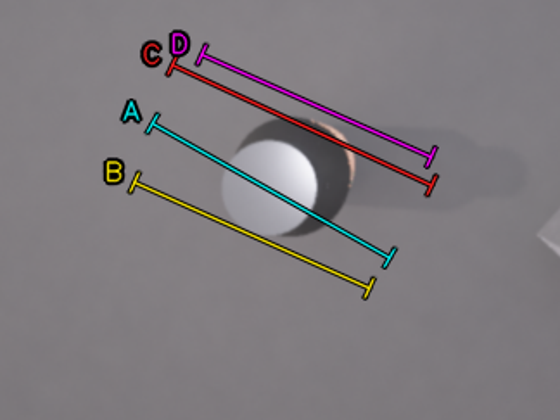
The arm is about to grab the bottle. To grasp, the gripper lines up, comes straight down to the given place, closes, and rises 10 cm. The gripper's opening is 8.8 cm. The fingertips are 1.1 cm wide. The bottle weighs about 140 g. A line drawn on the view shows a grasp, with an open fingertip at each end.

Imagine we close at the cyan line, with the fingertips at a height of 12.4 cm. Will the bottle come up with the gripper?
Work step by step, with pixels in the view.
Open fingertips: (152, 123) and (389, 257)
Way in: clear.
The fingers overlap it by 1.2 cm from their tips.
Width at the pads: 2.7 cm
Once gripped, the pads press on it head-on.
Weight: about 140 g
Center of mass: (302, 170), 0.3 cm horizontally from the middle of where it's gripped
The pads can hold that.
Answer: Yes.
